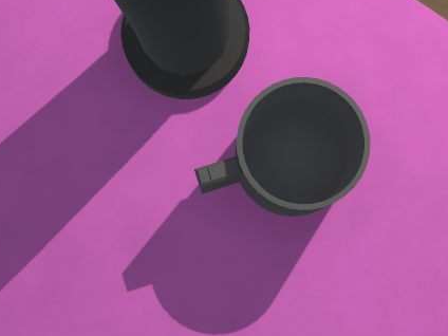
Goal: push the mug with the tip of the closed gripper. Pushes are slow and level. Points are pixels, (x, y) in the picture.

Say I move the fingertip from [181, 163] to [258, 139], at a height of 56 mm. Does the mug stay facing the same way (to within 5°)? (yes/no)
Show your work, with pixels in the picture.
In the picture, it goes mostly right.
The center of mass is at [288, 155].
The push's line passes above the center of mass.
Pushing right, above the center of mass, turns it clockwise.
Answer: no
